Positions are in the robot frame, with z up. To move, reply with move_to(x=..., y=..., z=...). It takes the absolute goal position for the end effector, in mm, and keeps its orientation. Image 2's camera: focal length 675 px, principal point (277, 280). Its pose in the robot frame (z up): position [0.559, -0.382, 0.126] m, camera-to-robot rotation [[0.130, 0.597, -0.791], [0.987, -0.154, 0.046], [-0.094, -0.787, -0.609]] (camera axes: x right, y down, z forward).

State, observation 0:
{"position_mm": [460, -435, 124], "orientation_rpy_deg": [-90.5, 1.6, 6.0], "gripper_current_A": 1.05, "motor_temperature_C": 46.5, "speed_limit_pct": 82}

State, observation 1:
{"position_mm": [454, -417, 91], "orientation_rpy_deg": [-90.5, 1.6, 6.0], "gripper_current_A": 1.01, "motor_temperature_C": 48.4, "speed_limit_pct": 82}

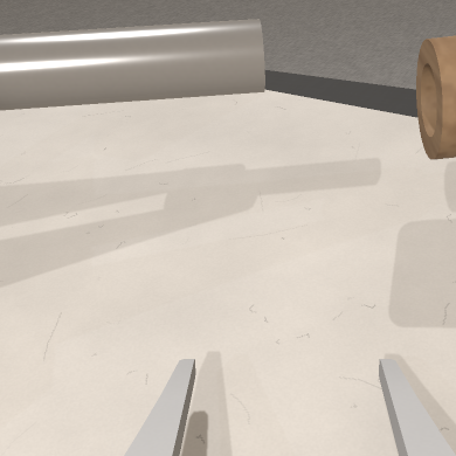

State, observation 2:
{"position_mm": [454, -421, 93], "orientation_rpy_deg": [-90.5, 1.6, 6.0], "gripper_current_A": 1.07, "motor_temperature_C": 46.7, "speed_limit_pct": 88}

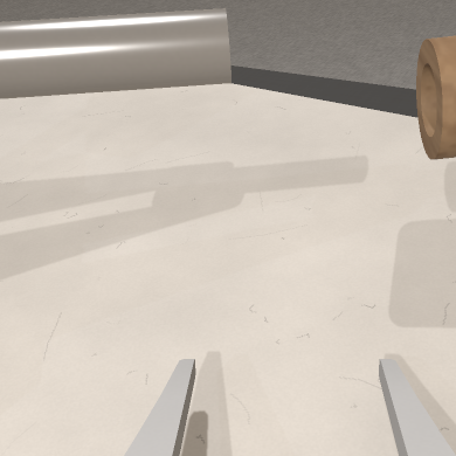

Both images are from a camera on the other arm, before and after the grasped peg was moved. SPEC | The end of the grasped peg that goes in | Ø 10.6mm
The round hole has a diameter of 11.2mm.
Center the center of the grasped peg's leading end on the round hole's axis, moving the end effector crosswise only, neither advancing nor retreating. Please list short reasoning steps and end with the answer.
Now at [454, -421, 93]
Move by [2, 0, -11]
x: 454 + 2 = 456
y: -421 + 0 = -421
z: 93 - 11 = 82
So: move_to(x=456, y=-421, z=82)

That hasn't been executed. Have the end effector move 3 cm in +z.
move_to(x=454, y=-421, z=123)

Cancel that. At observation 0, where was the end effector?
[460, -435, 124]
